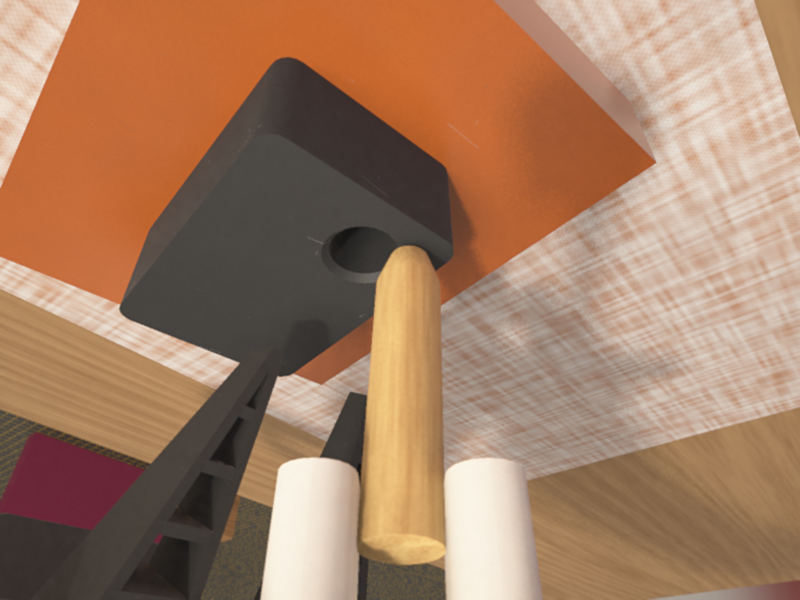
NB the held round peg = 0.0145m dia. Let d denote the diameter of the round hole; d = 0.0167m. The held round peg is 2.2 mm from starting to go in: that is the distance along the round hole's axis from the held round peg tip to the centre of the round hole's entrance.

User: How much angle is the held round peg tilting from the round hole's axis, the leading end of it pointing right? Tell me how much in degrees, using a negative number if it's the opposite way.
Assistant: 2
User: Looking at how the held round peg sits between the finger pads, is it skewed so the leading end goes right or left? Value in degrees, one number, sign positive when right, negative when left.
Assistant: 2
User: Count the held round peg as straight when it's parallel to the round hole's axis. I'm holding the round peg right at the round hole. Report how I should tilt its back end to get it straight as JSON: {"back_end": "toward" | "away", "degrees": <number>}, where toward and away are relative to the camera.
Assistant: {"back_end": "away", "degrees": 3}
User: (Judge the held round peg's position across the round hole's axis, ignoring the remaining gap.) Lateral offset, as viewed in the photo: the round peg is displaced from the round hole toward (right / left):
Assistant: Right
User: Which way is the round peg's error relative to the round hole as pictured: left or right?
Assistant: Right
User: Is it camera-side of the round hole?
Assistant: Yes.
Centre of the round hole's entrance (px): [363, 256]
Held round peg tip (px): [409, 259]
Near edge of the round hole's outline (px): [362, 231]
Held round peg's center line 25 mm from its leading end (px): [406, 344]
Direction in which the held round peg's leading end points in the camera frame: [0.03, -0.74, 0.67]
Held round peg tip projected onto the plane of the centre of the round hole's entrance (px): [409, 252]
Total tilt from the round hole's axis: 4°
